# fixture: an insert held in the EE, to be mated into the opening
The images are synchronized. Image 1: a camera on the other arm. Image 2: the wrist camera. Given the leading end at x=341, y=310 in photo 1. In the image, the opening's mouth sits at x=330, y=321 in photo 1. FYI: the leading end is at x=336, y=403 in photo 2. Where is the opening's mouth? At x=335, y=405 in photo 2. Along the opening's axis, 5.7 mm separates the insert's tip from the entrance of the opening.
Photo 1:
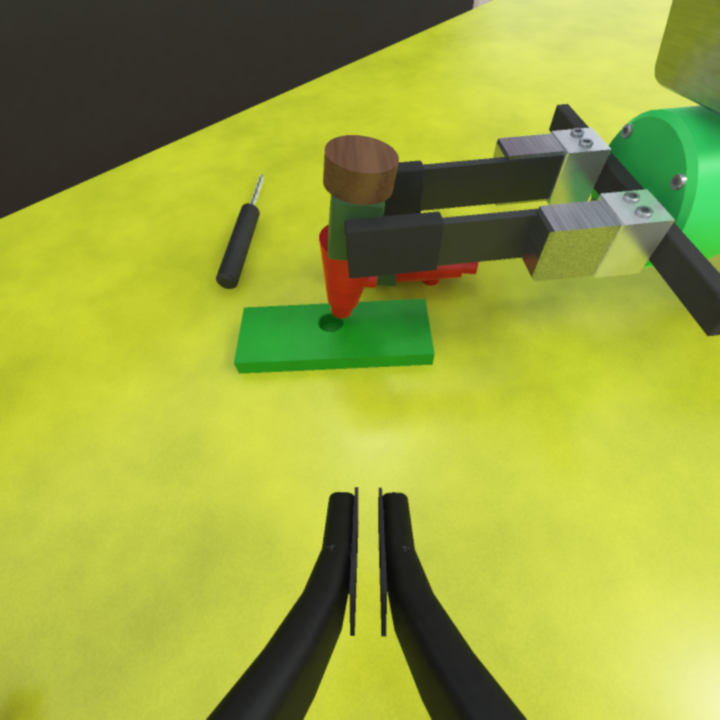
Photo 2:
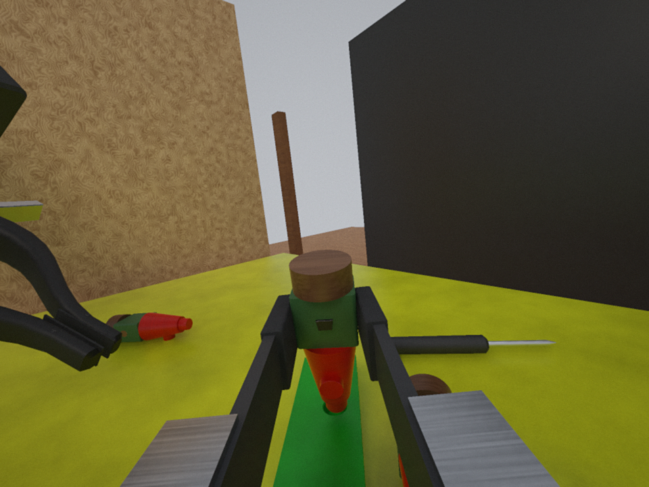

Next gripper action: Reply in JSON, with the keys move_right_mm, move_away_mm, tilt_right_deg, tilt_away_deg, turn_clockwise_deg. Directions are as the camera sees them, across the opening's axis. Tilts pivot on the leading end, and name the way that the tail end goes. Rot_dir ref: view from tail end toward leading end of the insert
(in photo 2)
{"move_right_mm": -0.8, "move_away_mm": 5.5, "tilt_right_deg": 0, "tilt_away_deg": 10, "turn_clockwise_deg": 0}
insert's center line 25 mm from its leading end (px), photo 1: x=346, y=268
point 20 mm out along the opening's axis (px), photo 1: x=326, y=291
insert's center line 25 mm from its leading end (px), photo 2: x=331, y=361
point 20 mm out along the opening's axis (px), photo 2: x=330, y=369
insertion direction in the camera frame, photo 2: [0.11, 0.98, 0.16]
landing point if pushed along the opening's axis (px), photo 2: x=337, y=414
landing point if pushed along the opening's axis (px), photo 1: x=342, y=318
